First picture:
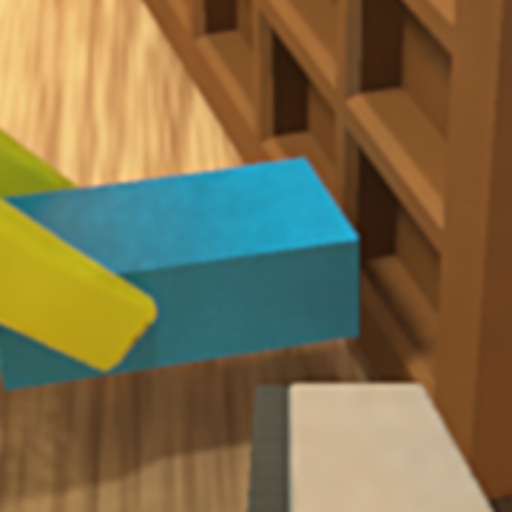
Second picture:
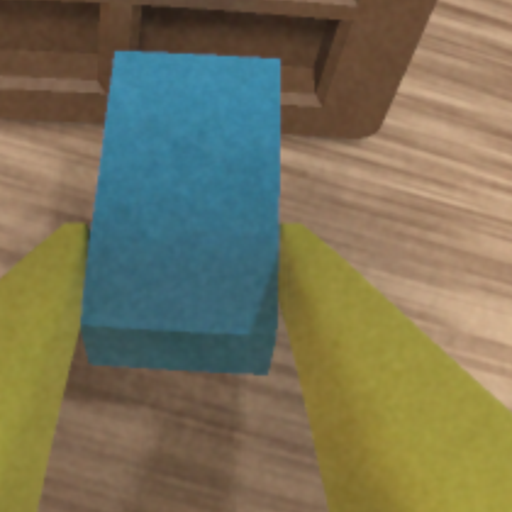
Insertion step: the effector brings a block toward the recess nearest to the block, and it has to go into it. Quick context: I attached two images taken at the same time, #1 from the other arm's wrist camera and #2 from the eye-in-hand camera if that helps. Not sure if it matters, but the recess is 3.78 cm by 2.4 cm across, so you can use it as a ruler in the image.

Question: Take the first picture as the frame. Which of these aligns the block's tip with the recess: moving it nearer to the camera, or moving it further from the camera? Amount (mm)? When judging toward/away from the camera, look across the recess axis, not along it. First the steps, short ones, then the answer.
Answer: The first picture: leading end at (331, 244), recess at (387, 262)
The second picture: leading end at (197, 82), recess at (234, 58)
Let g be the gap along the axis, d the offset away from the first picture's camera, and s the offset downward in the first picture
s ≈ -4.4 mm
In the first picture it looks 8.3 mm out along the axis: 0.95 g + 0.31 d = 8.3
In the second picture it looks -7.2 mm across the axis (right is positive): -0.9 d + 0.43 s = -7.2
Solving: g = 6.8 mm, d = 5.9 mm
So: nearer, 5.9 mm

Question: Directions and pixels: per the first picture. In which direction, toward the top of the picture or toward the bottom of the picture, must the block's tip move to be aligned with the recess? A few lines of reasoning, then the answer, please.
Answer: Leading end at (331, 244), recess at (387, 262)
Gap along the axis ≈ 6.8 mm
Pushed straight in, it lands at (371, 237)
Its miss has a component of 27.6 px toward the top of the picture
Scale that way ≈ 6.29 px/mm
Offset = 27.6 / 6.29 = 4.4 mm
So: down

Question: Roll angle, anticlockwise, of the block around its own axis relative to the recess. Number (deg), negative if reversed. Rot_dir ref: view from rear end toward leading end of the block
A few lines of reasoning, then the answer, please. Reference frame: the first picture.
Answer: Across its leading end, its midline runs from (331, 196) to (332, 290)
Matched to the recess, that would run from (332, 198) to (330, 288)
So it's rolled about 5° anticlockwise
So: 5

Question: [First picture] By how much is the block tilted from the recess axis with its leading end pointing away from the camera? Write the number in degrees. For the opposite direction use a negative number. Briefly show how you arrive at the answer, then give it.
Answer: If it were straight, the block would be seen about 73° from end-on
It's seen about 76° from end-on
Its rear end leans 76 - 73 = 3° further from the camera, so its leading end points nearer to the camera
So: -3

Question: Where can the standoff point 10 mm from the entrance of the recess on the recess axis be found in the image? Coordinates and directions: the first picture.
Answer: (327, 273)

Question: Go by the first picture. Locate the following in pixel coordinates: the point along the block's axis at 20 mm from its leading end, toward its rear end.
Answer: (209, 261)

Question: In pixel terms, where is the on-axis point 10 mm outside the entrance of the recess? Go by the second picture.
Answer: (235, 99)

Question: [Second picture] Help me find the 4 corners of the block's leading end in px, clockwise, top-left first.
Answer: (115, 50), (280, 58), (273, 113), (120, 105)

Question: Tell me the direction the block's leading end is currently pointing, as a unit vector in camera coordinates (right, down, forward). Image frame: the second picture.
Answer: [0.06, -0.87, 0.50]

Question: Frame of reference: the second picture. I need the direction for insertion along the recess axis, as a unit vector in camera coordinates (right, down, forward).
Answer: [0.01, -0.87, 0.49]

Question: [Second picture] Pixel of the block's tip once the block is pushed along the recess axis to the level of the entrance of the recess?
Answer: (197, 55)

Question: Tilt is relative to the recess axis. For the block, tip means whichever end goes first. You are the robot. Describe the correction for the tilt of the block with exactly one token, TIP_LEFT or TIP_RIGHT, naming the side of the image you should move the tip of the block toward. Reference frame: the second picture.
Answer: TIP_LEFT
